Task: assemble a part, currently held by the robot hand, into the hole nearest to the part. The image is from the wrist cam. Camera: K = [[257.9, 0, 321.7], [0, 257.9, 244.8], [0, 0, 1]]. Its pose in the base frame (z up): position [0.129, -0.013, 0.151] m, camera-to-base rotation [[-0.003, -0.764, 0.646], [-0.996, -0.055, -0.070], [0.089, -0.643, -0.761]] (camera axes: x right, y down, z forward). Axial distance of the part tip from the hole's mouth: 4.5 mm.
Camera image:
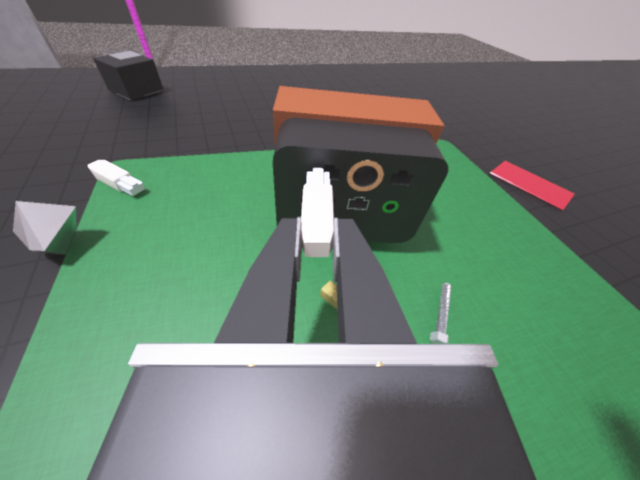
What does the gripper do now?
Roll the part 3.9° clockwise, as seen from its tail end. Shift the part 5.9 mm right and 1.1 mm away from the camera. Then slide it straight in.
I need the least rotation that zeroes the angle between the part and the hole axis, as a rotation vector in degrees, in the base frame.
[0, 0, 0]
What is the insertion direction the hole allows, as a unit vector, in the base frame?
[1.00, 0.00, 0.00]
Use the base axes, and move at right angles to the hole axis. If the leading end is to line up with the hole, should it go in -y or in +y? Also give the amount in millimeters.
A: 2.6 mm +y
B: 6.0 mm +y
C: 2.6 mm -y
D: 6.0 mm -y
D
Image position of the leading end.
[318, 177]
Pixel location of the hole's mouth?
[328, 174]
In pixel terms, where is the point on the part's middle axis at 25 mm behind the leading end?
[317, 207]
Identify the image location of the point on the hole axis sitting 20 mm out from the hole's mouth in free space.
[329, 196]
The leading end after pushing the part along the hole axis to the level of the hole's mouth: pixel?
[318, 172]
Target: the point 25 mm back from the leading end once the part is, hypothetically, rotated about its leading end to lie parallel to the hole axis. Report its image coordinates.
[317, 207]
